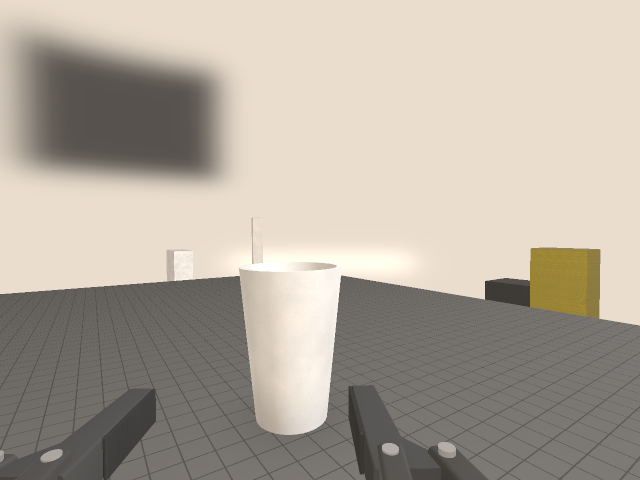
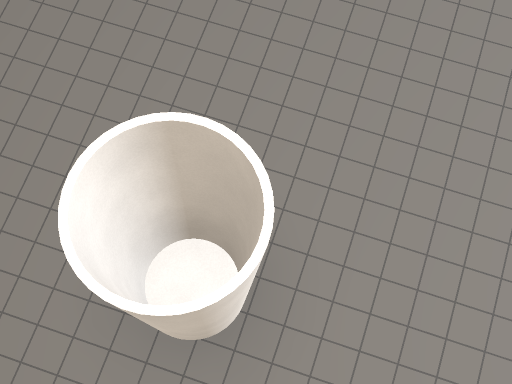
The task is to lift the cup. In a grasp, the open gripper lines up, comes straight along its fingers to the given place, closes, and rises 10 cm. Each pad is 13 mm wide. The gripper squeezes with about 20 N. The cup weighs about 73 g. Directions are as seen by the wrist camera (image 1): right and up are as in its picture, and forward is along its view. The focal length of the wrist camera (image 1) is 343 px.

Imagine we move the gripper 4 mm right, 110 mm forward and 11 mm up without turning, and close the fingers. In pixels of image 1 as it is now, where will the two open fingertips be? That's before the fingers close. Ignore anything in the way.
(235, 315) and (341, 314)

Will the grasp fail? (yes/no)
no
